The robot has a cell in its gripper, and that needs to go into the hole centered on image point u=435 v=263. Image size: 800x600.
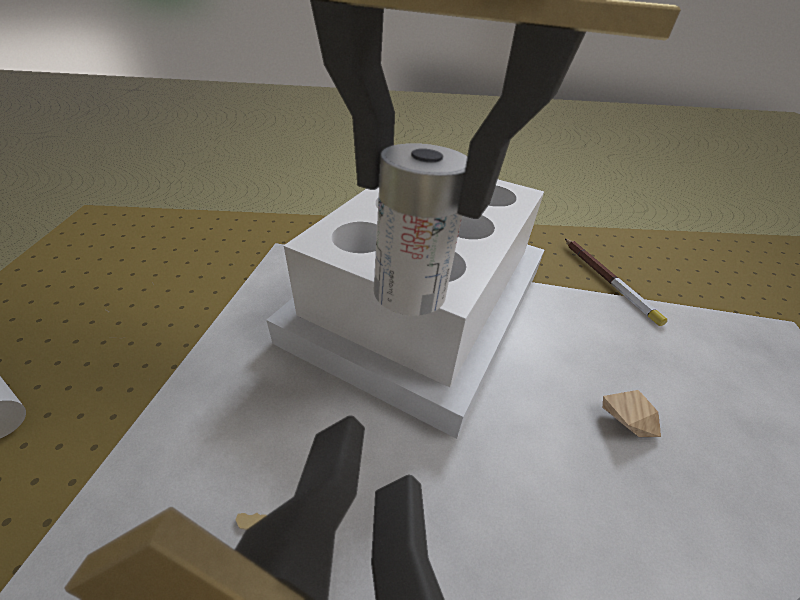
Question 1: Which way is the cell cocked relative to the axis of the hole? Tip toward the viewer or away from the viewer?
Toward
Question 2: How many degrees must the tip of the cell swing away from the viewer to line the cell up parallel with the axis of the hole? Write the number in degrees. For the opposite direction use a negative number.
4
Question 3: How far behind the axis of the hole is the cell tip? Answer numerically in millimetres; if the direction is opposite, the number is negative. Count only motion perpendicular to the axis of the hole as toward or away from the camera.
-37.3
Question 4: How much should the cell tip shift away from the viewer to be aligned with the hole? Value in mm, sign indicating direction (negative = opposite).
37.3
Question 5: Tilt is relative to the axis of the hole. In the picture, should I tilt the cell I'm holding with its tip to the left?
No
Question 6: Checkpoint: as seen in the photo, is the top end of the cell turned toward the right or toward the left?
right
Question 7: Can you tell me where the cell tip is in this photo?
(409, 292)
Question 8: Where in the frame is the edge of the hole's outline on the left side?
(404, 259)
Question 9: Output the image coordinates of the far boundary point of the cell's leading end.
(412, 272)
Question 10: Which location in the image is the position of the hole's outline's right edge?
(466, 266)
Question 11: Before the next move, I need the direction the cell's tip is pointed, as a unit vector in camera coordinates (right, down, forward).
[-0.08, 0.78, 0.62]
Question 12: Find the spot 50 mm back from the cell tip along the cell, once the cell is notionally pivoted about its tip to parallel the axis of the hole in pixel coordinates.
(418, 189)
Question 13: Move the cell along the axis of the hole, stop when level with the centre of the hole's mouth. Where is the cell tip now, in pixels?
(408, 307)
